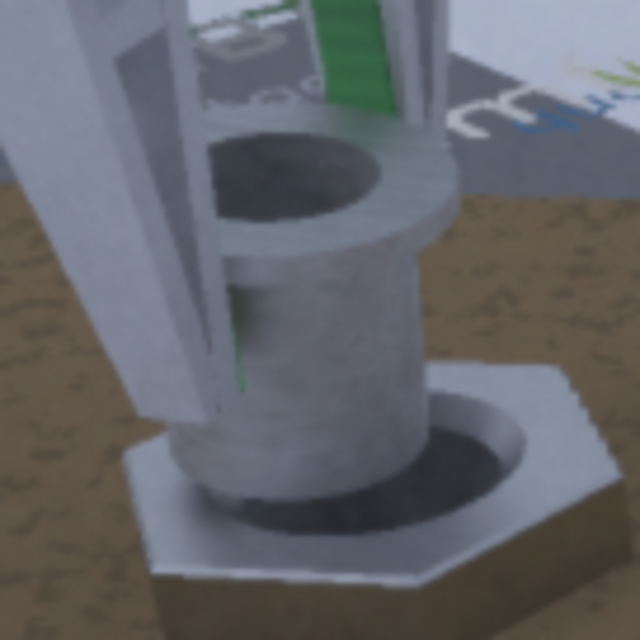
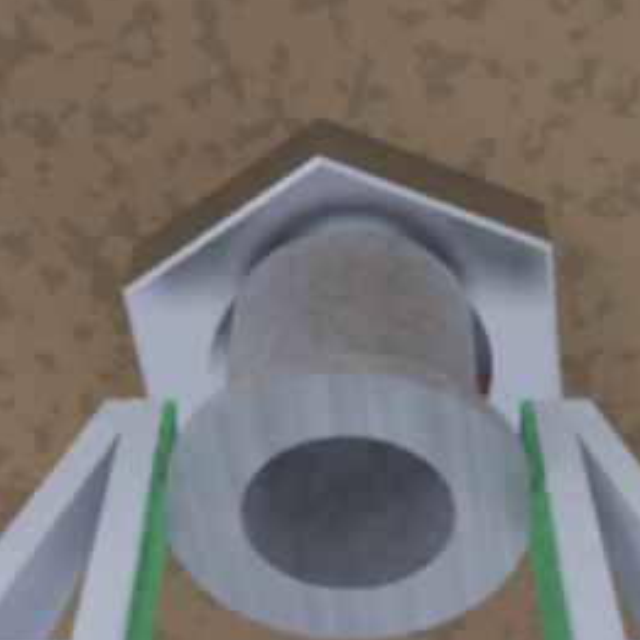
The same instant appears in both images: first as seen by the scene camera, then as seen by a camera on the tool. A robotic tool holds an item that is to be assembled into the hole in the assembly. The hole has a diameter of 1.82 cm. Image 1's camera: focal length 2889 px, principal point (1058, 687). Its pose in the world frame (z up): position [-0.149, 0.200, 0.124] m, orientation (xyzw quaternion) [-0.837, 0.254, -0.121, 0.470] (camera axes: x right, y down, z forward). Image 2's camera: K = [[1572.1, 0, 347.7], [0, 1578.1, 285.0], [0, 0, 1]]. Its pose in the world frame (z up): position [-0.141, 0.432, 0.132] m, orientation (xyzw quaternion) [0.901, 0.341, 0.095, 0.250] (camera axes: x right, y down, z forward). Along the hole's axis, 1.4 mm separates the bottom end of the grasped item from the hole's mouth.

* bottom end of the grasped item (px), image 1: (300, 434)
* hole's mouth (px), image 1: (368, 460)
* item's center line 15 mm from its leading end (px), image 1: (280, 239)
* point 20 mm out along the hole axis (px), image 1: (319, 191)
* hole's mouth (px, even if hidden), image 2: (350, 373)
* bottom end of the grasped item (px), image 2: (352, 327)
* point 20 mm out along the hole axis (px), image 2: (351, 544)
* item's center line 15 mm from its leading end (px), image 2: (349, 466)
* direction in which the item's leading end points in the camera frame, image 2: [0.02, -0.60, 0.80]
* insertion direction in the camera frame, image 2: [0.00, -0.52, 0.86]
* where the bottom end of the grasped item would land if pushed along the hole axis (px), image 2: (352, 316)
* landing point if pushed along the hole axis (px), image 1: (303, 452)
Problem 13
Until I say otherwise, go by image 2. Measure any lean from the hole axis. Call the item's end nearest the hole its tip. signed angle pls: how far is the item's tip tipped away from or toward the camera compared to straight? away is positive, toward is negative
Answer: -6°
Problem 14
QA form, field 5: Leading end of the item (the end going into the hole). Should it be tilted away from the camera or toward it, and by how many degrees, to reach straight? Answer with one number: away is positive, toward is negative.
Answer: 6°
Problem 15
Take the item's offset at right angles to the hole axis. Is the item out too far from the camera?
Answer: No
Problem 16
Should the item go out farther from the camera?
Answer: Yes
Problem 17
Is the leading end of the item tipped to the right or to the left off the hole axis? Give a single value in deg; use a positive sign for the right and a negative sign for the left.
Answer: +1
